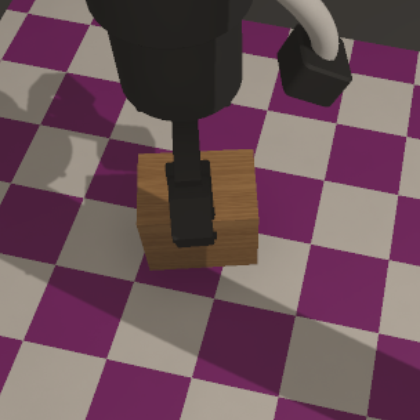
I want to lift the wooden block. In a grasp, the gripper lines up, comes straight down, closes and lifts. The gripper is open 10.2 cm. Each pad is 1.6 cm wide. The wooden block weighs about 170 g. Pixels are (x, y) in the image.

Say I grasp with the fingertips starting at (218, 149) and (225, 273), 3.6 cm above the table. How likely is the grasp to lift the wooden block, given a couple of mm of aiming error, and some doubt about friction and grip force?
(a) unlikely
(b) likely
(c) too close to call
b
